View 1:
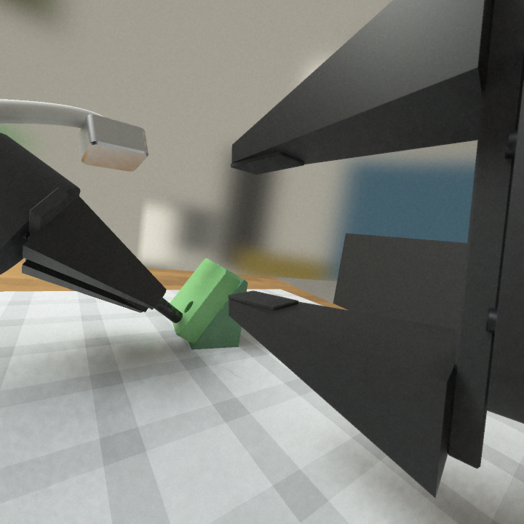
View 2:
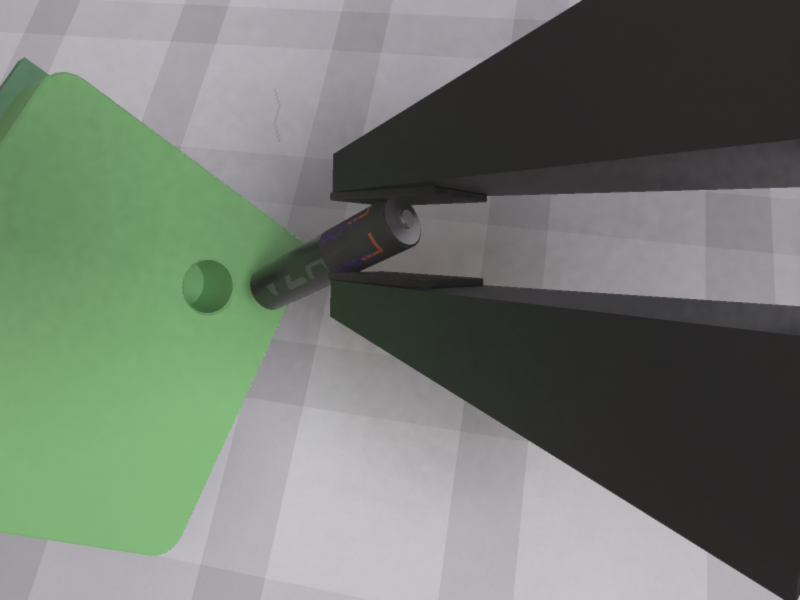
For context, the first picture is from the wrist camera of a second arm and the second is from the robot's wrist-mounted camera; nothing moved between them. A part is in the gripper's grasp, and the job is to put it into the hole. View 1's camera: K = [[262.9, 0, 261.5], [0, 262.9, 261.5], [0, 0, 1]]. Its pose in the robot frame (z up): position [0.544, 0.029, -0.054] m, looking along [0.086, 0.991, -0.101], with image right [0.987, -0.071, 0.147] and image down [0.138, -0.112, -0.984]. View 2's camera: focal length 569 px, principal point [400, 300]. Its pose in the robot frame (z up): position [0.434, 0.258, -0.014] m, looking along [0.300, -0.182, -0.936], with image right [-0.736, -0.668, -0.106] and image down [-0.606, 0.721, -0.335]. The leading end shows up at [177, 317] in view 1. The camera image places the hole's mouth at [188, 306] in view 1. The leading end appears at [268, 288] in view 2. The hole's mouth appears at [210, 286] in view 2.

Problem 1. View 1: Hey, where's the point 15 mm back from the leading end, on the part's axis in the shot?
[166, 309]

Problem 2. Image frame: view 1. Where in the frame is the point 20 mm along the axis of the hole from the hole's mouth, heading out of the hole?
[169, 294]

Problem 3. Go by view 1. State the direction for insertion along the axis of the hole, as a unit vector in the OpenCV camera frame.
[0.68, 0.59, 0.43]

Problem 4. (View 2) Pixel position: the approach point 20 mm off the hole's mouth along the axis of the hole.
[261, 293]

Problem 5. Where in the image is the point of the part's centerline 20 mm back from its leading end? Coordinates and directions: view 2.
[322, 261]

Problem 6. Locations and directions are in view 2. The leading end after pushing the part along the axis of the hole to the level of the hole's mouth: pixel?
[260, 288]

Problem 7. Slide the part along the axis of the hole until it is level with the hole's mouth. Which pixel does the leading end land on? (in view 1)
[181, 319]

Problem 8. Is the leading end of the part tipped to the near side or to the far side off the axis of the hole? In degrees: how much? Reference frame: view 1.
far side, 20°

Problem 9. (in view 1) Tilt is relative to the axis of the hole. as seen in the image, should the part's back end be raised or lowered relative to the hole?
it should be lowered.

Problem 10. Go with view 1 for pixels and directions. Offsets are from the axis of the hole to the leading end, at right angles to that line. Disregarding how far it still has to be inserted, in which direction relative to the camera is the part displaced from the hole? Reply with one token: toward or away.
toward

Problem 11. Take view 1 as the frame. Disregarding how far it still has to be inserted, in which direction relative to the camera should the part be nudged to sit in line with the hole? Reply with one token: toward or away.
away
